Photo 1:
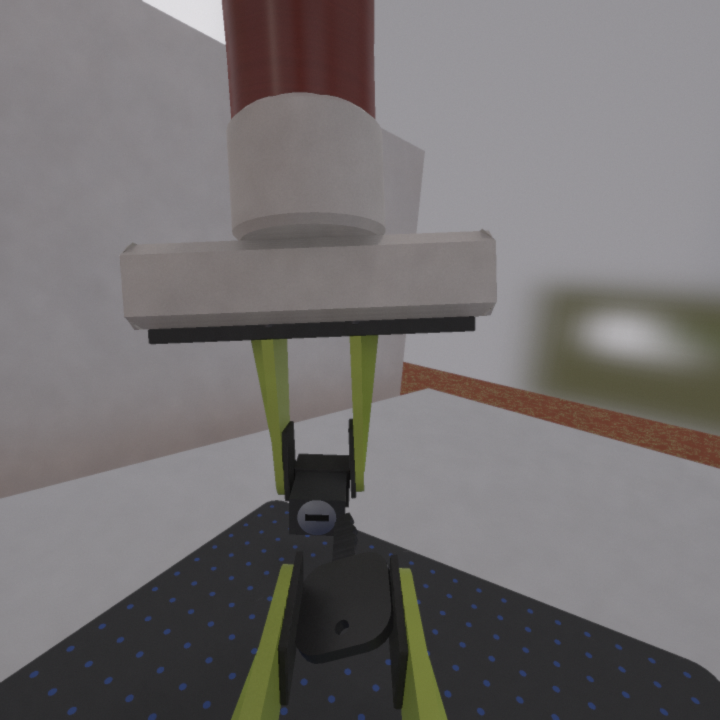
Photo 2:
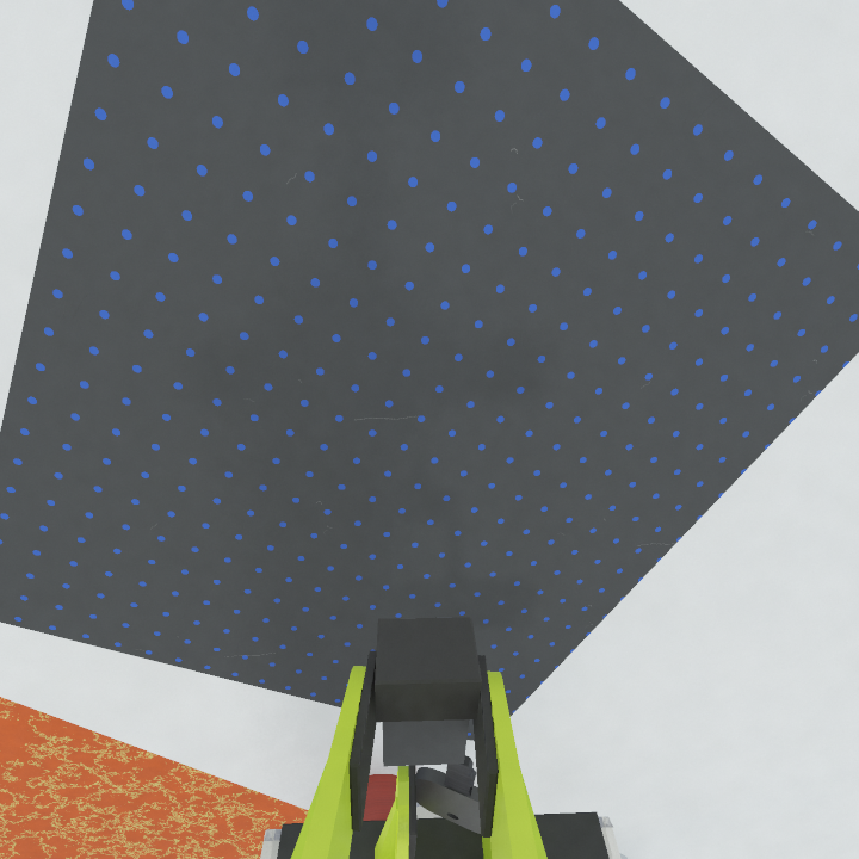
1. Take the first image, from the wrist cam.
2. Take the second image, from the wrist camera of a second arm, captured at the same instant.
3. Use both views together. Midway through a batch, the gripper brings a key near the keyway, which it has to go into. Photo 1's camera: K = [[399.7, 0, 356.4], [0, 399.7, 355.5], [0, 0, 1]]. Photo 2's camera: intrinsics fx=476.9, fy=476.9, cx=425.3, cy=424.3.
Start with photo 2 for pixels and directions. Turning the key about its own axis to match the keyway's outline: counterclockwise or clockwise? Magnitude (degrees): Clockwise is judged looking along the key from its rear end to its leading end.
clockwise, 22 deg
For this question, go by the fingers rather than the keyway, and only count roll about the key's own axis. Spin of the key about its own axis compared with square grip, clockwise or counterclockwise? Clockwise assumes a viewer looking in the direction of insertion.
counterclockwise
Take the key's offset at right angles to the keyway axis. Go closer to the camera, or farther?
Farther.
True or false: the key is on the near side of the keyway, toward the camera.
True
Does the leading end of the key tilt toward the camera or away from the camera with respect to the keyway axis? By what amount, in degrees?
toward, 9 deg
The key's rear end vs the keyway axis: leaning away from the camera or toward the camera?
away
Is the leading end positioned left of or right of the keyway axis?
right
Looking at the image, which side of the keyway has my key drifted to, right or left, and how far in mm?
Right, 12 mm
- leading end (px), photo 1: [347, 515]
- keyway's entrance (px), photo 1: [316, 517]
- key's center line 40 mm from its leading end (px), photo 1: [344, 622]
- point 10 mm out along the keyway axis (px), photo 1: [314, 534]
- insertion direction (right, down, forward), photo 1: [0.00, -0.20, 0.98]
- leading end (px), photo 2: [464, 760]
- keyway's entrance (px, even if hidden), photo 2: [422, 735]
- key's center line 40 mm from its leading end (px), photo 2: [454, 807]
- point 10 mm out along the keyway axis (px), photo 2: [421, 756]
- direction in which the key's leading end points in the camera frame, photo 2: [0.03, -0.80, -0.60]
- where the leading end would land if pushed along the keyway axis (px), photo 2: [465, 750]
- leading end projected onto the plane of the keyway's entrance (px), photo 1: [347, 508]
